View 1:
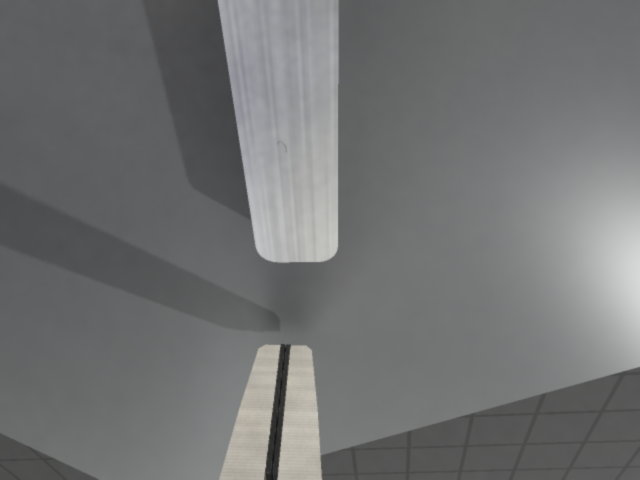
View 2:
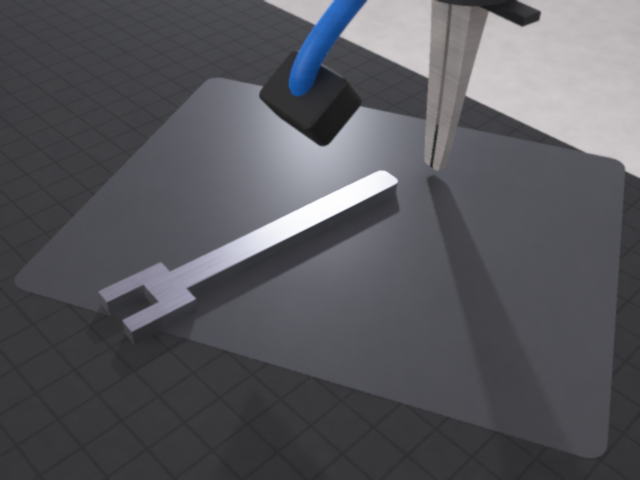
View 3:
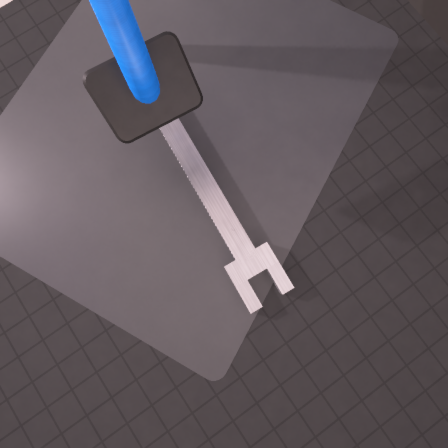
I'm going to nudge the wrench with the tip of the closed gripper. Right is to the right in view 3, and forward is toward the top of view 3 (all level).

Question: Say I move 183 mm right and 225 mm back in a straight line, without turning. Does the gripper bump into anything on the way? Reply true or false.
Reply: true
